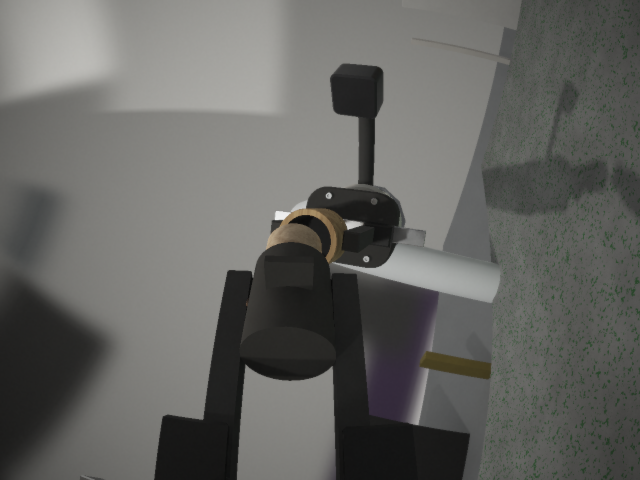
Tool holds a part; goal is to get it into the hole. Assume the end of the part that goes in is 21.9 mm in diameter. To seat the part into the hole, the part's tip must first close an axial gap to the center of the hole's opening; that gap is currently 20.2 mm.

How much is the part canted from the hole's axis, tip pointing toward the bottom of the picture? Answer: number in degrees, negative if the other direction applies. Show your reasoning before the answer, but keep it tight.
Tip at (294, 245)
50 mm back along its center line: (288, 346)
If it were straight, that would be at (224, 265)
The difference has a component of 98.9 px toward the bottom of the picture
At about 3.6 px/mm, that's 98.9 / 3.6 = 27.5 mm
Its tail end leans asin(27.5 / 50) = 33° that way, so its tip points toward the top of the picture
Answer: -33

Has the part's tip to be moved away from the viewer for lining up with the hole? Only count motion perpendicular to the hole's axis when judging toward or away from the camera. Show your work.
Tip at (294, 245), hole at (306, 240)
Gap along the axis ≈ 20.2 mm
Pushed straight in, it lands at (310, 240)
Its miss has a component of 4.3 px toward the viewer
Scale that way ≈ 2.02 px/mm
Offset = 4.3 / 2.02 = 2.1 mm
Answer: yes

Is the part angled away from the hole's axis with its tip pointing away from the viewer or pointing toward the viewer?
away
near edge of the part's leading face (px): (317, 236)
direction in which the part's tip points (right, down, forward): [-0.02, -0.57, 0.82]
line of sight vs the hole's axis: 21°
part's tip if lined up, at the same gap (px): (289, 245)
